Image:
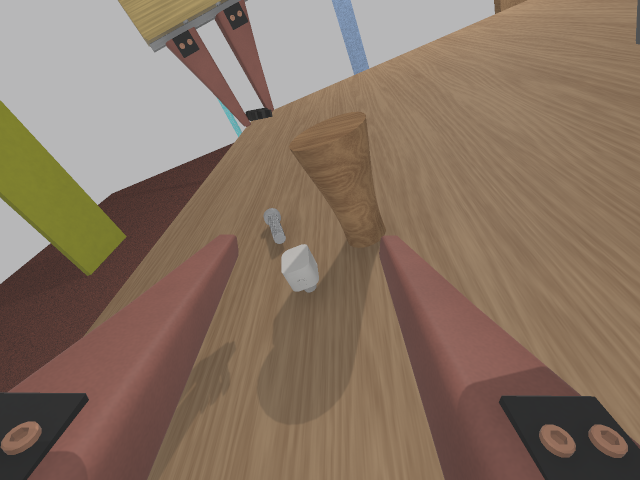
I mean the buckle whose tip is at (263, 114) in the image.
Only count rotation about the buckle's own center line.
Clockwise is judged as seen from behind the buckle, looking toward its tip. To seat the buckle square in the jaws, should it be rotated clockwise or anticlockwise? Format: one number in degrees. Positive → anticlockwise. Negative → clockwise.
-19
